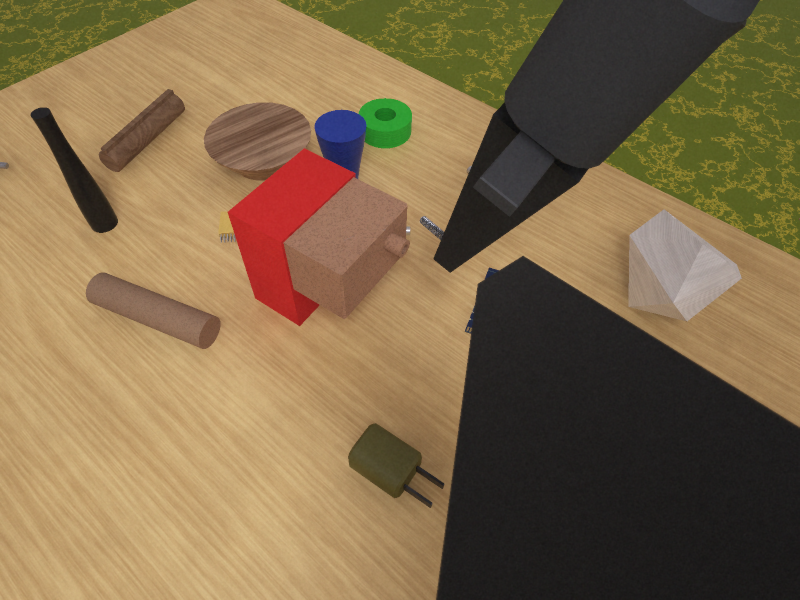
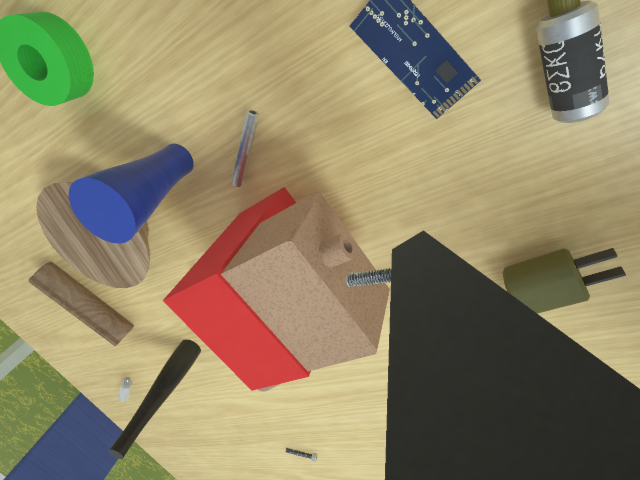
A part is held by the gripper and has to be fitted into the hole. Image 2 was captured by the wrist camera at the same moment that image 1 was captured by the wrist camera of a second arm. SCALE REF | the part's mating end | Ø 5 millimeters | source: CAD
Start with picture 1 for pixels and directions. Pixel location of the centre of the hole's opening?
(404, 249)
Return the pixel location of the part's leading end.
(422, 219)
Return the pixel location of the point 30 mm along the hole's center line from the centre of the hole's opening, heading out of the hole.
(446, 271)
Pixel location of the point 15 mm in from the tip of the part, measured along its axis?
(440, 234)
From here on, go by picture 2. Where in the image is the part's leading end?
(348, 280)
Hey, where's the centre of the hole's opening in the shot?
(347, 246)
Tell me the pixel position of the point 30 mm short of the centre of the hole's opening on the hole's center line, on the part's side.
(410, 218)
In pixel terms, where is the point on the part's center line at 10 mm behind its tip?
(375, 276)
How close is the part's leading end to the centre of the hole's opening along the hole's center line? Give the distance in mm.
9.8 mm
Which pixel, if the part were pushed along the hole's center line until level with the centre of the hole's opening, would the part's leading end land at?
(326, 288)
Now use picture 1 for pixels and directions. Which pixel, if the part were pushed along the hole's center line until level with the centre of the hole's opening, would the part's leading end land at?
(407, 211)
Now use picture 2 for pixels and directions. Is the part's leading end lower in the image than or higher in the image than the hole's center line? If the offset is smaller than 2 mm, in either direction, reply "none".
Lower
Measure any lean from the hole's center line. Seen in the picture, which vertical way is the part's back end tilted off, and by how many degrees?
Down, 14°
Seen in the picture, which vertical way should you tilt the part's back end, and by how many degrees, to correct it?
Up, 14°
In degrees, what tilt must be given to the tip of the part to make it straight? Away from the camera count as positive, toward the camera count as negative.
+7°
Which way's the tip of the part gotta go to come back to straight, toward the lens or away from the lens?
Away
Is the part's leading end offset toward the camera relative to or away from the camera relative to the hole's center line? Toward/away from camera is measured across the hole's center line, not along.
Toward
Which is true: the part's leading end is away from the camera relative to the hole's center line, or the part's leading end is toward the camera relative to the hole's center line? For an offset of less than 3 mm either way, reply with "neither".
Toward
